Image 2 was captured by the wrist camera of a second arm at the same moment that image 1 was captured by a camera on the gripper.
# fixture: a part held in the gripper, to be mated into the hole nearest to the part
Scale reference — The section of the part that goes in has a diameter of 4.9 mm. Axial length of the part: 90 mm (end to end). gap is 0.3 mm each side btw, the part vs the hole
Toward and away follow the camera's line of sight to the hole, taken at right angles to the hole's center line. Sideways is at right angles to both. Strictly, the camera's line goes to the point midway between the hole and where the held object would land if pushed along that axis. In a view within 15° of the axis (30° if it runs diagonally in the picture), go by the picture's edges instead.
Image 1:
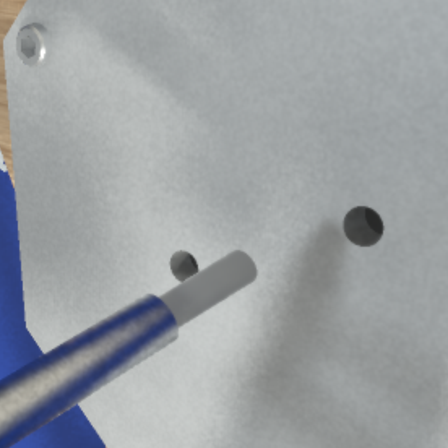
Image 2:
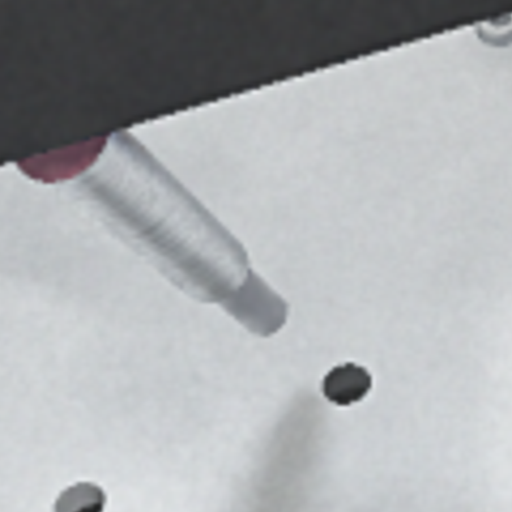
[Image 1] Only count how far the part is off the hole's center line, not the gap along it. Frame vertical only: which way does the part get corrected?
Toward the bottom

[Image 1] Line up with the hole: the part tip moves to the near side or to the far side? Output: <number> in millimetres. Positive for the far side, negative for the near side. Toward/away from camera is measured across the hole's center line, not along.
-5.4

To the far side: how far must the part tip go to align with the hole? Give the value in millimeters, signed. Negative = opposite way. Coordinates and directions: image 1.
-5.4

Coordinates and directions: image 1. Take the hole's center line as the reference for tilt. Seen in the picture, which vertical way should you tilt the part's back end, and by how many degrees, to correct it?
Up, 4°

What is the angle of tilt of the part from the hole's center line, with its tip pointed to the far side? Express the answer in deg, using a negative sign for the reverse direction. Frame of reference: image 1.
-17

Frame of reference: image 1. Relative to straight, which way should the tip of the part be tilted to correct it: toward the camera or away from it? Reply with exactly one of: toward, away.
away
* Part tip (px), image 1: [244, 265]
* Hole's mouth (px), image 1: [363, 226]
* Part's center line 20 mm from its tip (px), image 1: [120, 342]
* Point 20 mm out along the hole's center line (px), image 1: [264, 278]
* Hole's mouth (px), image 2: [346, 384]
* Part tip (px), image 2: [267, 315]
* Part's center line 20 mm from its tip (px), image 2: [187, 244]
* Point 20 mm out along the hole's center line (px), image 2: [317, 279]
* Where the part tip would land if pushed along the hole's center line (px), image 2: [293, 397]
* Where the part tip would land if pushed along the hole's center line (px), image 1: [320, 226]

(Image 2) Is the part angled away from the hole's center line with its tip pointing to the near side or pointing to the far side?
Far side

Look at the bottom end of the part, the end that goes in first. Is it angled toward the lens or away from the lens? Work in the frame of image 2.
away
